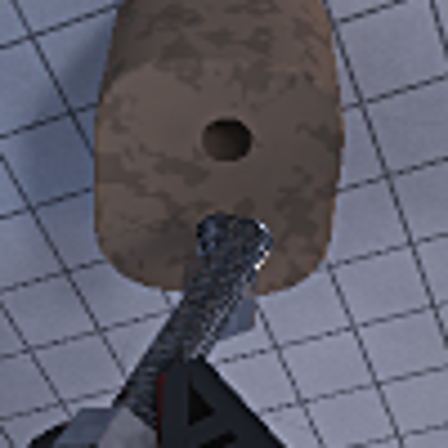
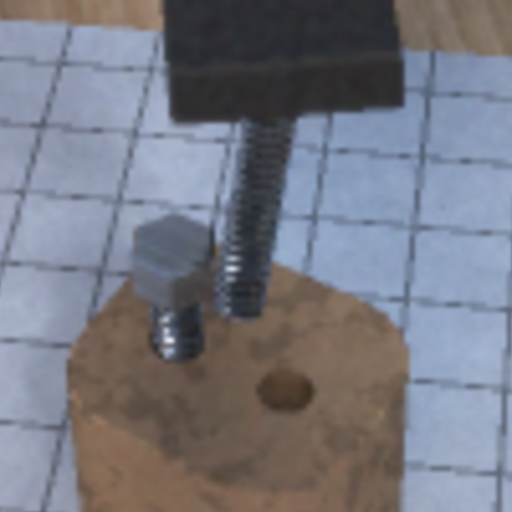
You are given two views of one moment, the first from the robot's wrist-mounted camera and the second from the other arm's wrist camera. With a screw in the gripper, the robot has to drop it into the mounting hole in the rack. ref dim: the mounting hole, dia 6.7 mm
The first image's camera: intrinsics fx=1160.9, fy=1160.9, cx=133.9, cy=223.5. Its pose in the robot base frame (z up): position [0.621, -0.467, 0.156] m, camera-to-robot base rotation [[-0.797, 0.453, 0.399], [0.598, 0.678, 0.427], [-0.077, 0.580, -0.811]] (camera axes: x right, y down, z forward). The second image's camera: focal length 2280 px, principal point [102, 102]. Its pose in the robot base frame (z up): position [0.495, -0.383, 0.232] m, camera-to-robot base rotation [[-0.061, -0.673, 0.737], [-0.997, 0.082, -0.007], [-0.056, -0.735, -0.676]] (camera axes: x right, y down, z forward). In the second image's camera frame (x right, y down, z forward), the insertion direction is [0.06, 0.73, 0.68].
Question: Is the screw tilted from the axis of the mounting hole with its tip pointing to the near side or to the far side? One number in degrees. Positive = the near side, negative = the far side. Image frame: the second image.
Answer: 18
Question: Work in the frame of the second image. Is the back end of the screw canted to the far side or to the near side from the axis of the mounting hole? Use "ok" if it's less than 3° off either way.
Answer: far side
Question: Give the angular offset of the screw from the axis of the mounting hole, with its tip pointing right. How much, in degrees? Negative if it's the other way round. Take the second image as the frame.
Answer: -9
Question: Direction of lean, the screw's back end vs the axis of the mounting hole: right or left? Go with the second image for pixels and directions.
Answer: right
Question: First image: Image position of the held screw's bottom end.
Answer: [250, 236]
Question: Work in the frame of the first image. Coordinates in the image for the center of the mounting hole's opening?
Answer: [226, 140]
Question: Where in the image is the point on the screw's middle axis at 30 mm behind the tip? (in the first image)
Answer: [149, 399]
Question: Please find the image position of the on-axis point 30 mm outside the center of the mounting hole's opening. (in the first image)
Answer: [223, 285]
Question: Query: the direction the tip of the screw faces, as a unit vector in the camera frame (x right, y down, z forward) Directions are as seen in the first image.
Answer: [0.42, -0.54, 0.73]
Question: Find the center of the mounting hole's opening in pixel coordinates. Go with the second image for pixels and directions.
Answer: [285, 390]
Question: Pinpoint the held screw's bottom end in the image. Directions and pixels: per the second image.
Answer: [237, 308]
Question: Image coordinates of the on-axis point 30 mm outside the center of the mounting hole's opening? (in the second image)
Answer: [284, 208]
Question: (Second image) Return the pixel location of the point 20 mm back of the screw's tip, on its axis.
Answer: [264, 148]
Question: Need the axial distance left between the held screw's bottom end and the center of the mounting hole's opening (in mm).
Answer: 14.9 mm
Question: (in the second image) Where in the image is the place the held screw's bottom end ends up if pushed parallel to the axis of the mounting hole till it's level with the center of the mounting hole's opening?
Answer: [239, 395]
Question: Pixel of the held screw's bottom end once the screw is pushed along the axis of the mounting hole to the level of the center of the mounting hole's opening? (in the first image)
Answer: [250, 169]
